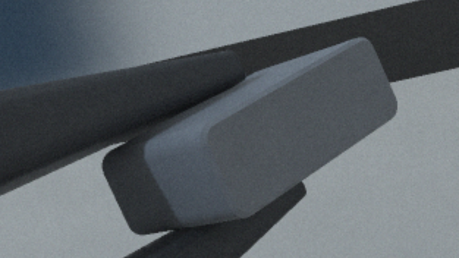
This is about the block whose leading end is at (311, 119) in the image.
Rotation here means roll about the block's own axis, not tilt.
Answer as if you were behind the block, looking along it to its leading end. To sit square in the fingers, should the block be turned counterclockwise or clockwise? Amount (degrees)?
counterclockwise, 4°
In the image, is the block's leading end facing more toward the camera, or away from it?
toward
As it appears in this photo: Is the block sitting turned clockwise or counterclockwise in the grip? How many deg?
counterclockwise, 4°
